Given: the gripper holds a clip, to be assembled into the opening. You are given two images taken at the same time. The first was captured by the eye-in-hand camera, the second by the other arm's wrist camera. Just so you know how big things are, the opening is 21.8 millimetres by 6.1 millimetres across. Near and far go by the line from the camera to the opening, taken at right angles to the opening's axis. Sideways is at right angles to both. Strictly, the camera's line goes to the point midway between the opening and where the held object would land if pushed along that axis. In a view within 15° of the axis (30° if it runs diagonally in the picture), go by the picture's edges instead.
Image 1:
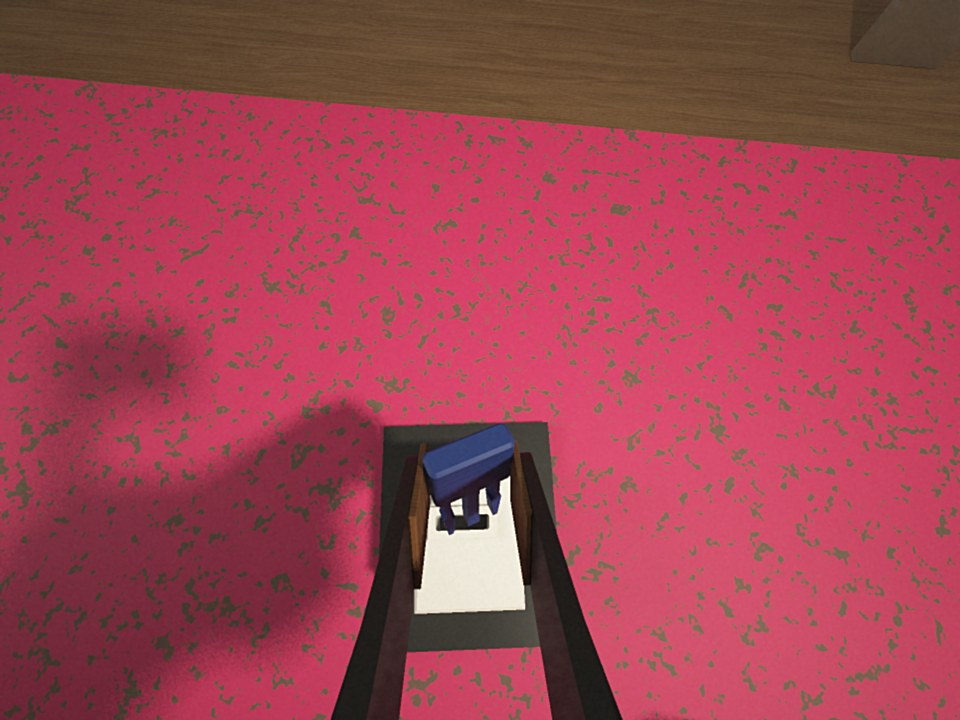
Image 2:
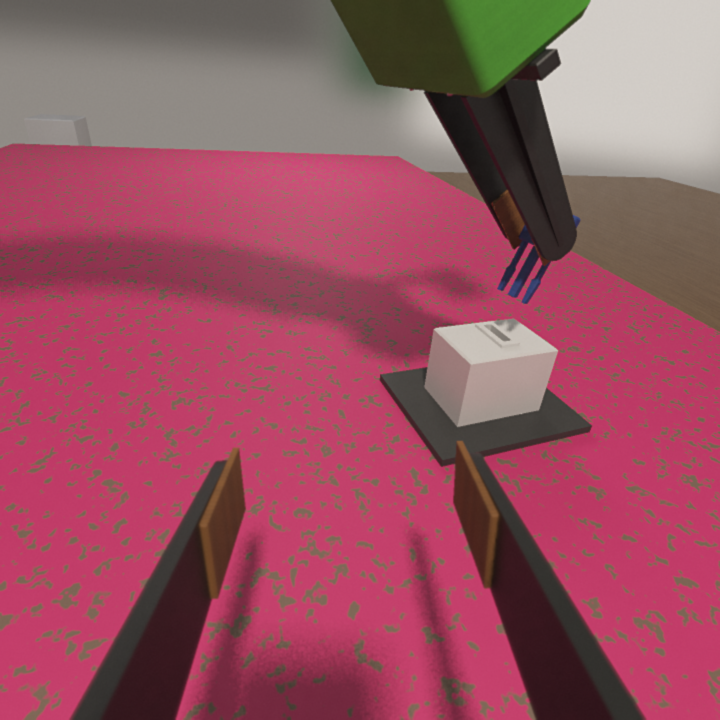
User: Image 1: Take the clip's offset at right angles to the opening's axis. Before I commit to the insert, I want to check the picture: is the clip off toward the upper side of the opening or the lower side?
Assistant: It's off toward the upper side in the picture.
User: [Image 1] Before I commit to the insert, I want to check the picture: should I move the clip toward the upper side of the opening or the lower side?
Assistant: Move it toward the lower side in the picture.
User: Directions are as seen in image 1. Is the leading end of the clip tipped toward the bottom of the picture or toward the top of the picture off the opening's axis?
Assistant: Down
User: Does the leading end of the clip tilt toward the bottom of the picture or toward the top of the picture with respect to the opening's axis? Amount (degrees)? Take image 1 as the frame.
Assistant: 19° down
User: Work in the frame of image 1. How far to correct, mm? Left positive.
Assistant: 3 mm
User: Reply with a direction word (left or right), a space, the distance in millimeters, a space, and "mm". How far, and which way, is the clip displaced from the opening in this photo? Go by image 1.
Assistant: right 3 mm
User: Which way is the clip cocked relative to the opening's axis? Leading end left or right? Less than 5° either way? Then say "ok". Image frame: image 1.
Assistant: ok
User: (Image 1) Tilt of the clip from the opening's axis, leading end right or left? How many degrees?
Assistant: 1° right
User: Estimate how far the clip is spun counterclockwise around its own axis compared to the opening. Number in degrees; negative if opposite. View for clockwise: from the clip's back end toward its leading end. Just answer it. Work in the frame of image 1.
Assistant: 23
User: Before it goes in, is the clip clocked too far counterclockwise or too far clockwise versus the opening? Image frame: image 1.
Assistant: counterclockwise
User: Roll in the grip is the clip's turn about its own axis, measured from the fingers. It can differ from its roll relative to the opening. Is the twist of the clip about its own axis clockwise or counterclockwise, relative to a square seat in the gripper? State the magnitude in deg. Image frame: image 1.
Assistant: 23° counterclockwise
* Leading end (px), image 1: (470, 517)
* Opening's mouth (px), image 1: (462, 522)
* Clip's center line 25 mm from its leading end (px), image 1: (470, 488)
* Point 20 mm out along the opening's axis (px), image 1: (461, 522)
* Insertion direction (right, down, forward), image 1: [-0.02, 0.34, 0.94]
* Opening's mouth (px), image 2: (497, 332)
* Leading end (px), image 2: (511, 296)
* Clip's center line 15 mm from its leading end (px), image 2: (525, 272)
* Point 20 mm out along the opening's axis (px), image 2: (504, 302)
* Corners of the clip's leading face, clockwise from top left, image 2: (496, 288), (500, 289), (527, 304), (523, 303)
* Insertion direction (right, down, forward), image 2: [-0.06, 0.85, 0.52]
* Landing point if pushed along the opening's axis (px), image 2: (502, 334)
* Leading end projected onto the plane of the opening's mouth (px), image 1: (470, 518)
